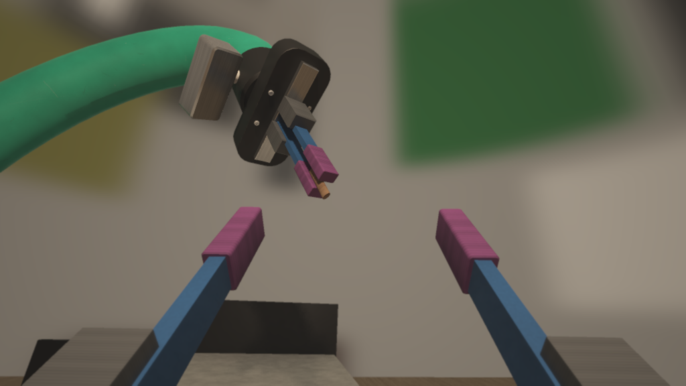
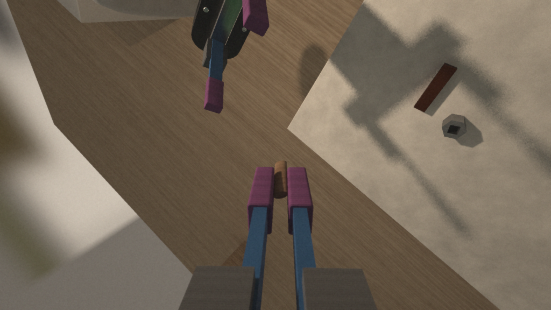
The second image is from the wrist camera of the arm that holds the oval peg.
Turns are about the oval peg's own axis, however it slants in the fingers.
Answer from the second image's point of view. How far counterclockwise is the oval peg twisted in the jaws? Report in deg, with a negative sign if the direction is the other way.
17.1
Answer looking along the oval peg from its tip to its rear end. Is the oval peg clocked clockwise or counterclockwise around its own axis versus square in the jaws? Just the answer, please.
clockwise
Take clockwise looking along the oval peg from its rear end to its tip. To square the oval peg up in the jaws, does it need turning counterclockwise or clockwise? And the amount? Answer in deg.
clockwise, 17.1°
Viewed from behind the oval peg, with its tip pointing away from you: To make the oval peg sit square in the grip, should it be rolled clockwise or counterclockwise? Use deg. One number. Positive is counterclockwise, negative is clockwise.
-17.1
